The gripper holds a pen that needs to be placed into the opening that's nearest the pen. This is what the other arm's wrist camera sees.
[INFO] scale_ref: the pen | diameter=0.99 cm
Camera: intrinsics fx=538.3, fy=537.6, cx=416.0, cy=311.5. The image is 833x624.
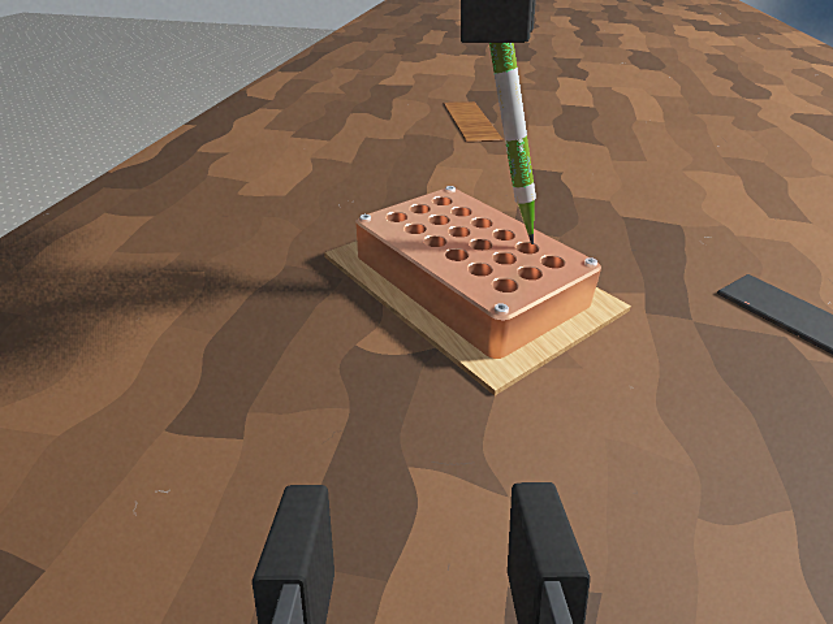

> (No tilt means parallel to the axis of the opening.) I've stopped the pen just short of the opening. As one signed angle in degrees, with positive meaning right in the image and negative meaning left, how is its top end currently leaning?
-16°
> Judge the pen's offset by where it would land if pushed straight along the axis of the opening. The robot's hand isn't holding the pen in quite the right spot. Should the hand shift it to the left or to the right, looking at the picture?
It should shift it to the left.
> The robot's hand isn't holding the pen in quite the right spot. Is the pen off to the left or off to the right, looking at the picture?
It's off to the right.
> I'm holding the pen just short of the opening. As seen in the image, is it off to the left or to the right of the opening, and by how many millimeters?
To the right, 2.2 mm
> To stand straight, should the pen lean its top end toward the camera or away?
toward
